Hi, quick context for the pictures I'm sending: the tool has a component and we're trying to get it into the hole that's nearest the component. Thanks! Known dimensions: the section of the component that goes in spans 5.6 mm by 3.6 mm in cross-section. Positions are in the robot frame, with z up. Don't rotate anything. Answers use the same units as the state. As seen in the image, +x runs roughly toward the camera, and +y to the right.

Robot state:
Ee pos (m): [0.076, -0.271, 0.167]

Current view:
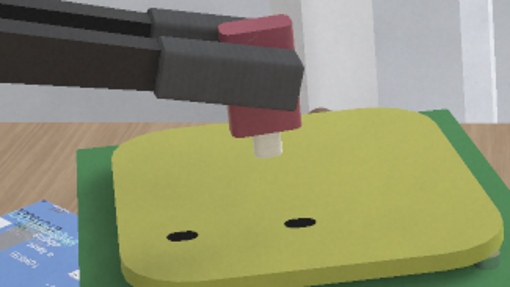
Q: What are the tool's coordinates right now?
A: [0.076, -0.271, 0.167]
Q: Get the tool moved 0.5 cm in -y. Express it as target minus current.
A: [0.000, -0.005, 0.000]
